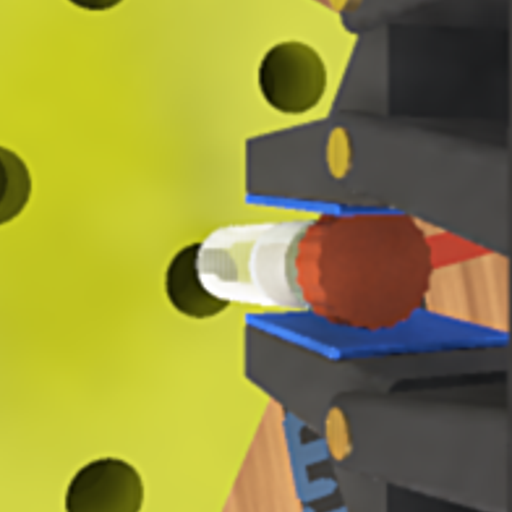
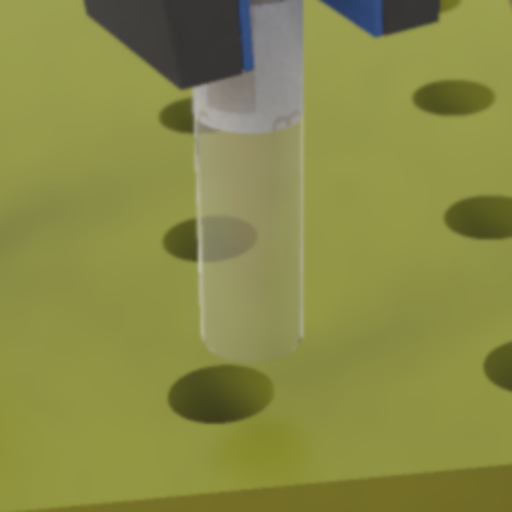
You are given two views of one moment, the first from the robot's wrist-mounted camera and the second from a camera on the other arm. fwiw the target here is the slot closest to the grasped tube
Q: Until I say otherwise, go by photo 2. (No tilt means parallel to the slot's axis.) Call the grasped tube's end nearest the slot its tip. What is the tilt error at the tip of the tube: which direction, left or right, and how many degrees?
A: Left, 4°

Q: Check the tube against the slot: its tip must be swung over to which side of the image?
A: Right

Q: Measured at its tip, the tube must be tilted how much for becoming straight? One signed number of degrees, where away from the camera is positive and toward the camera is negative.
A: +4°

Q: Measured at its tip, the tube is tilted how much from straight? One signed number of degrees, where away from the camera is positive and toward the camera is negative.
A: -4°

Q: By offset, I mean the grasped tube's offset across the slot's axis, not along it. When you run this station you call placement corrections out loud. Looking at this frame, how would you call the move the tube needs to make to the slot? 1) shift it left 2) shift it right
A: 1

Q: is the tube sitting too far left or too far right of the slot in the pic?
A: too far right

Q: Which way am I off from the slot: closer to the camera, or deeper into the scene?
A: Closer to the camera.

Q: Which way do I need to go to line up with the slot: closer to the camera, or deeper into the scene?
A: Deeper into the scene.
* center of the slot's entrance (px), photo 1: [202, 280]
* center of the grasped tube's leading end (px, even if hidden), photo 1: [231, 263]
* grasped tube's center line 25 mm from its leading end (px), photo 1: [286, 264]
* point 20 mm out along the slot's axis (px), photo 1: [245, 295]
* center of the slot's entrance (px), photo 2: [221, 393]
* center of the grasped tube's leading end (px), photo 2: [252, 341]
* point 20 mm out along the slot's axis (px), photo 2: [205, 234]
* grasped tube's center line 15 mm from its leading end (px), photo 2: [250, 214]
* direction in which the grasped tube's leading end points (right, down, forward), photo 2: [-0.06, 0.86, 0.50]
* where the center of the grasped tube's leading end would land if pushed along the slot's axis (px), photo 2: [257, 394]
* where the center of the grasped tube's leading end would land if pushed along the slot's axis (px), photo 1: [216, 259]

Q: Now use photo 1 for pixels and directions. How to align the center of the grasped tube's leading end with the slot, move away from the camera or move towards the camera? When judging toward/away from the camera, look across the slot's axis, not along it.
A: towards

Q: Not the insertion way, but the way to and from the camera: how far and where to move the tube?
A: 1 mm closer to the camera
